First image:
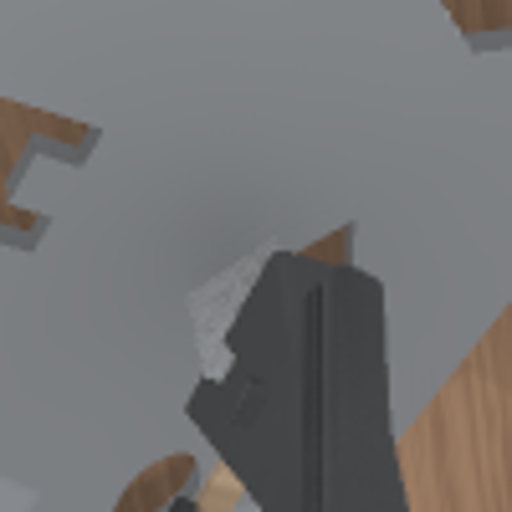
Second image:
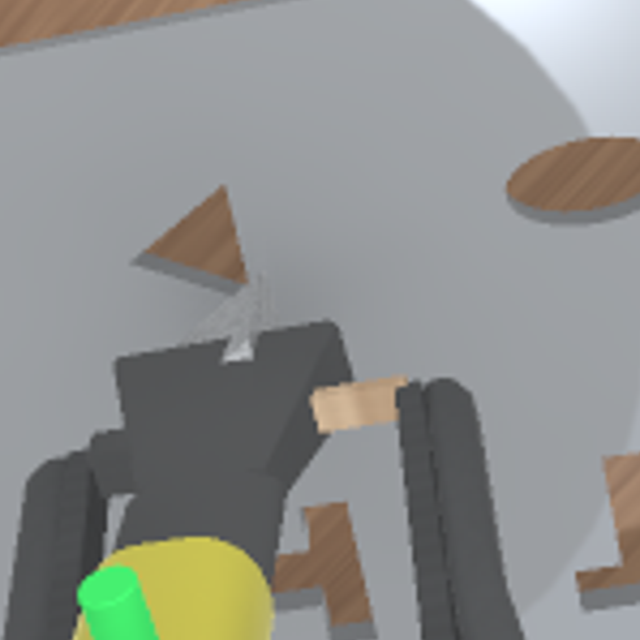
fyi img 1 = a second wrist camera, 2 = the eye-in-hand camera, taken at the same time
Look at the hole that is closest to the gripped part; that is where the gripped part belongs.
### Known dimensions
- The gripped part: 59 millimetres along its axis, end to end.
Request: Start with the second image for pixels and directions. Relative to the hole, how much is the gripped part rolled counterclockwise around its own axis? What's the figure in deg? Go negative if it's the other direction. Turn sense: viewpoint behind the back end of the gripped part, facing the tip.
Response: +3

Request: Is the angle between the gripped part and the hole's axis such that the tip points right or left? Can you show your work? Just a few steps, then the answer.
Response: Tip at (247, 323)
30 mm back along its center line: (192, 558)
If it were straight, that would be at (218, 532)
The difference has a component of 21.7 px left
At about 15.21 px/mm, that's 21.7 / 15.21 = 1.4 mm
Its back end leans asin(1.4 / 30) = 3° that way, so its tip points right
=> Right

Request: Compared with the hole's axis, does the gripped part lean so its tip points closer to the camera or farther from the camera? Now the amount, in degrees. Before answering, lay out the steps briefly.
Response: If it were straight, the gripped part would be seen about 27° from end-on
It's seen about 31° from end-on
Its back end leans 31 - 27 = 4° farther from the camera, so its tip points closer to the camera
=> 4° closer

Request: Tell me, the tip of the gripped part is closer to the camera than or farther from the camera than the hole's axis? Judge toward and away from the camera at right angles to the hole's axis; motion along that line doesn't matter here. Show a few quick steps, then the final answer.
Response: The second image: tip at (247, 323), hole at (202, 250)
The first image: tip at (247, 284), hole at (319, 269)
Let g be the gap along the axis, d the offset away from the second image's camera, and s the offset to the right in the second image
s ≈ 4.7 mm
In the second image it looks 5.1 mm out along the axis: 0.42 g + 0.91 d - 0.04 s = 5.1
In the first image it looks -0.8 mm out along the axis: 0.69 g - 0.66 d + 0.29 s = -0.8
Solving: g = 1.7 mm, d = 5.0 mm
=> Farther

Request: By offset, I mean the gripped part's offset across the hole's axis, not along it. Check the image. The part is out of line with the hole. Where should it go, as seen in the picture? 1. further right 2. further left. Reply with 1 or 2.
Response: 2

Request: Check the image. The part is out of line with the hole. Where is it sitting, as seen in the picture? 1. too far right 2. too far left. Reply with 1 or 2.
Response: 1

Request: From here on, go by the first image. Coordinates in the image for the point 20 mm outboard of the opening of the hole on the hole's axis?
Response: (374, 432)

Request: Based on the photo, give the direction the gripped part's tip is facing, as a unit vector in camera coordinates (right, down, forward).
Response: [-0.14, -0.58, 0.81]

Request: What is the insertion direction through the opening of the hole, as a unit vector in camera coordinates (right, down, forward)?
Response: [-0.15, -0.65, 0.75]

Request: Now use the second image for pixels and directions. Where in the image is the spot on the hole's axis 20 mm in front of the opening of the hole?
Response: (177, 366)

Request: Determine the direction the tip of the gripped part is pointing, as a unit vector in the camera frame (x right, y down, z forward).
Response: [0.13, -0.33, 0.94]

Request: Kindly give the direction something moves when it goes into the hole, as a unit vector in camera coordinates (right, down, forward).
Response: [0.07, -0.26, 0.96]

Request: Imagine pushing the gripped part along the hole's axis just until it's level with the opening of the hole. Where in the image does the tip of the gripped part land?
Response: (249, 314)

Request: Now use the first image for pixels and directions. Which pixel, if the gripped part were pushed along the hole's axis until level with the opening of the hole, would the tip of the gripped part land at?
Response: (244, 271)

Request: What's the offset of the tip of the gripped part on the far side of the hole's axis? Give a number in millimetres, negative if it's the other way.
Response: -2.5

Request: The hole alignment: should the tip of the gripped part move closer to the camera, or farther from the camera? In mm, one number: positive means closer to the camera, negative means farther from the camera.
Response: -2.5
